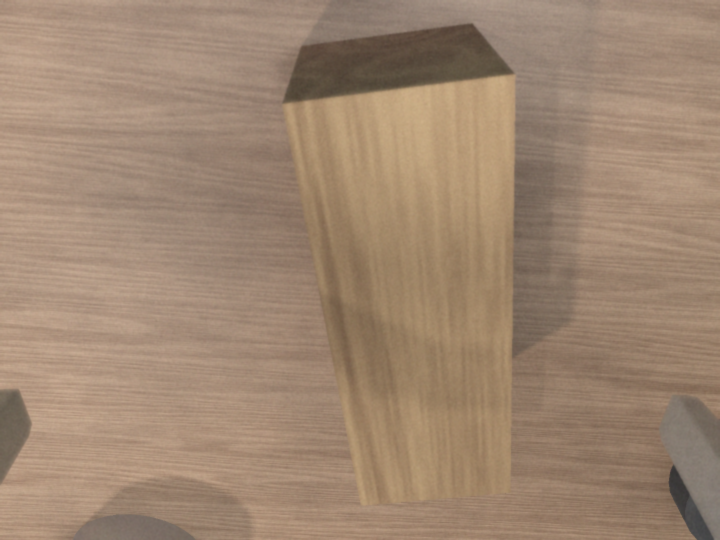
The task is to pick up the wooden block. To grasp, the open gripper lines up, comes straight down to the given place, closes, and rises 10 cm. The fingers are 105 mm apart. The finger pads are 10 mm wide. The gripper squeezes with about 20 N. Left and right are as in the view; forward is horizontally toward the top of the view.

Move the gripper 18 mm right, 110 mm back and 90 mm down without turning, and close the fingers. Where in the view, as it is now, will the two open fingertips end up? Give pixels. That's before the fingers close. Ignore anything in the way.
[264, 442] and [536, 444]

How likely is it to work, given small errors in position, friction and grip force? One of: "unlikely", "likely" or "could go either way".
unlikely
